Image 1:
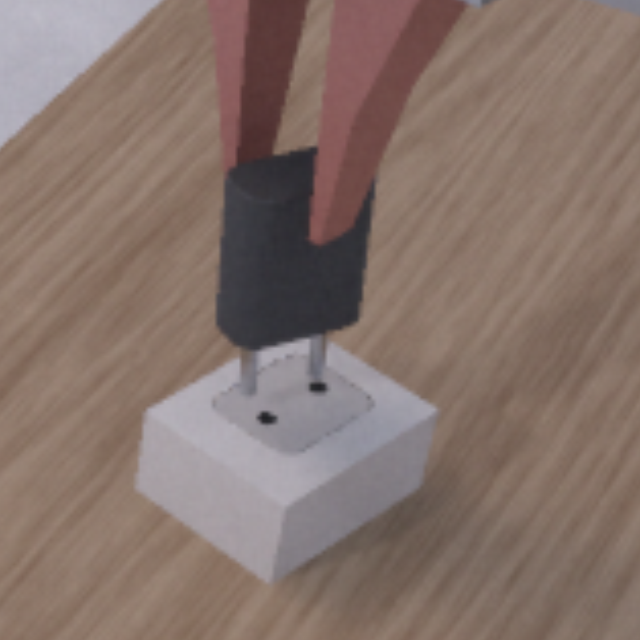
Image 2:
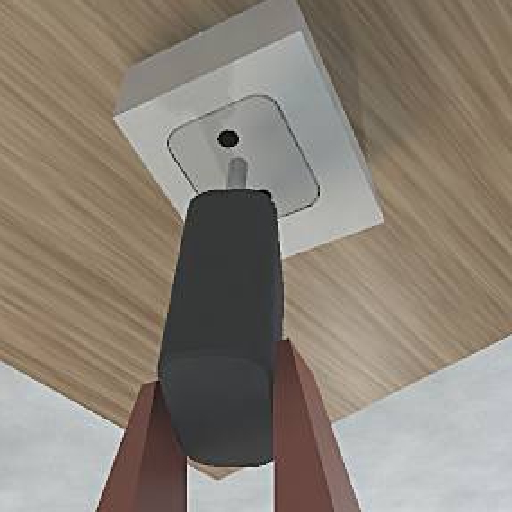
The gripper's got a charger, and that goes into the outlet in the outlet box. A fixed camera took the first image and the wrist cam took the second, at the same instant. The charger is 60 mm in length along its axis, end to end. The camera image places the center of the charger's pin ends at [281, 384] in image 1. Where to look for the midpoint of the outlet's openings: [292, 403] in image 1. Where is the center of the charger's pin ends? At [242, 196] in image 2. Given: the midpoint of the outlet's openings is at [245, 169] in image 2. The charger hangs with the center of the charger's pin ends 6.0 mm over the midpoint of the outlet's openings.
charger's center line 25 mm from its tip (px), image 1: [289, 298]
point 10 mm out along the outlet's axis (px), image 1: [298, 371]
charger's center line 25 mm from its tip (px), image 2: [235, 271]
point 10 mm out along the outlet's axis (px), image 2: [246, 193]
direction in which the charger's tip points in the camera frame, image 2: [0.07, -0.66, 0.75]
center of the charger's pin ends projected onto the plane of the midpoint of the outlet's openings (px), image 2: [242, 181]
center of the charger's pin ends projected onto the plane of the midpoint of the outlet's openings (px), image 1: [277, 403]

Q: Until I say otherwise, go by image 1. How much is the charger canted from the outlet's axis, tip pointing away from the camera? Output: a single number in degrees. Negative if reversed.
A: -3

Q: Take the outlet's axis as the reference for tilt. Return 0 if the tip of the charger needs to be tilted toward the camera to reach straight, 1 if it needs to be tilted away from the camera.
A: 1

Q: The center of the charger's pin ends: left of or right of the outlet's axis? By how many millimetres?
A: 3.6 mm left

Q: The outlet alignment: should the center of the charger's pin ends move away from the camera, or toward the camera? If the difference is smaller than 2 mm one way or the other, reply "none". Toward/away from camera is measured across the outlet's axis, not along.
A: none

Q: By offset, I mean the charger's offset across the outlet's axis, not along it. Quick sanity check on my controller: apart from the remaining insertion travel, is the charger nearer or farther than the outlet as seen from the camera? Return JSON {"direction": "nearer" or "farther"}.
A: {"direction": "nearer"}

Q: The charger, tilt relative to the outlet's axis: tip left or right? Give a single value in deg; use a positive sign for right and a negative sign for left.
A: 4

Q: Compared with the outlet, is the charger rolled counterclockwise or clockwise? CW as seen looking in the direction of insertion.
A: clockwise

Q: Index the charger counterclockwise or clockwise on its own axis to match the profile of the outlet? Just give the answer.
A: counterclockwise

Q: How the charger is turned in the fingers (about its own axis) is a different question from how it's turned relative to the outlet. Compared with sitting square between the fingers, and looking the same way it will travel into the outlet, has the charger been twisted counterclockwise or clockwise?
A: clockwise
